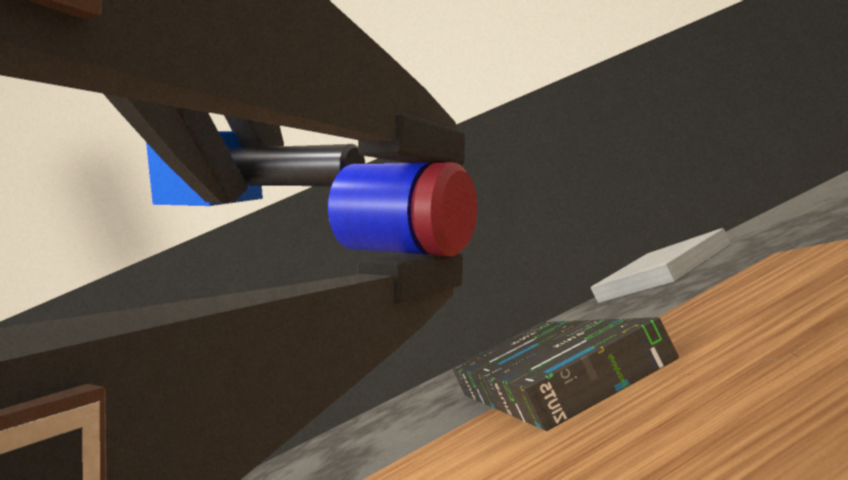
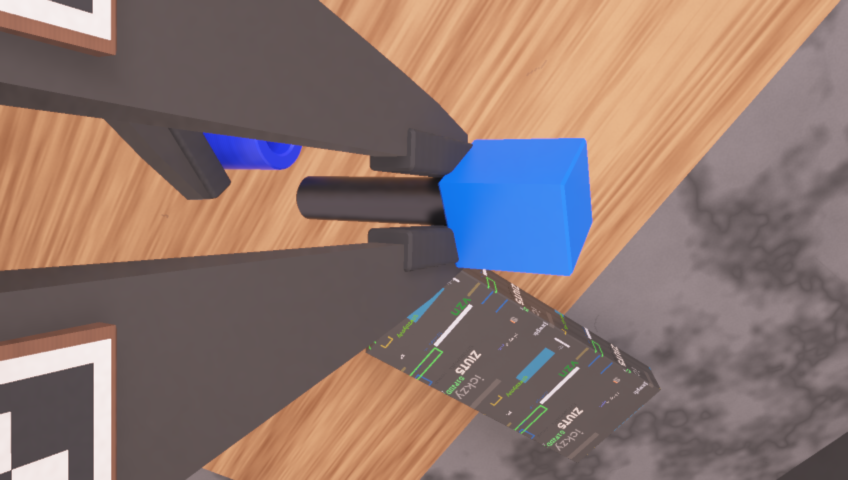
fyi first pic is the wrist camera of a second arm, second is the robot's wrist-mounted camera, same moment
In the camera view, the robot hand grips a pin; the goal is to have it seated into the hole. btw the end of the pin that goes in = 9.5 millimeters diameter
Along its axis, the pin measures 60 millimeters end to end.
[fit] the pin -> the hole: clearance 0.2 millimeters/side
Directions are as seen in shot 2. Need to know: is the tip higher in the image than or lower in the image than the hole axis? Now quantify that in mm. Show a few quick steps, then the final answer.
Tip at [307, 197], hole at [280, 131]
Gap along the axis ≈ 8.1 mm
Pushed straight in, it lands at [278, 196]
Its miss has a component of 65.0 px down in the image
Scale that way ≈ 4.48 px/mm
Offset = 65.0 / 4.48 = 14.5 mm
Final answer: lower, 14.5 mm

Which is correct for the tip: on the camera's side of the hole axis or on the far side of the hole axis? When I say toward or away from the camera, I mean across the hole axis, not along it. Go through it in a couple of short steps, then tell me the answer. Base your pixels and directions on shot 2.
Shot 2: tip at [307, 197], hole at [280, 131]
Shot 1: tip at [355, 165], hole at [353, 207]
Let g be the gap along the axis, d the offset away from shot 2's camera, and s the offset downward in shot 2
s ≈ 14.5 mm
In shot 2 it looks 4.7 mm out along the axis: 0.77 g + 0.63 d - 0.04 s = 4.7
In shot 1 it looks -0.2 mm out along the axis: 0.8 g - 0.33 d - 0.5 s = -0.2
Solving: g = 8.2 mm, d = -1.6 mm
Final answer: camera's side

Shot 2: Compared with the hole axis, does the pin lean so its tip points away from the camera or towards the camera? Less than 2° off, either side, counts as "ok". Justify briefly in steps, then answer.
Tip at [307, 197]
50 mm back along its center line: [527, 204]
If it were straight, that would be at [527, 204]
The difference has a component of 0.0 px away from the camera
At about 1.67 px/mm, that's 0.0 / 1.67 = 0.0 mm
Its rear end leans asin(0.0 / 50) = 0° that way
Final answer: ok

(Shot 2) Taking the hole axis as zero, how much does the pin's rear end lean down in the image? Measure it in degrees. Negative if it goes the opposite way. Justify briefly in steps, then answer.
Tip at [307, 197]
50 mm back along its center line: [527, 204]
If it were straight, that would be at [527, 204]
The difference has a component of 0.0 px up in the image
At about 5.43 px/mm, that's 0.0 / 5.43 = 0.0 mm
Its rear end leans asin(0.0 / 50) = 0° that way
Final answer: 0
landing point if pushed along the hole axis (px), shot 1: [385, 164]
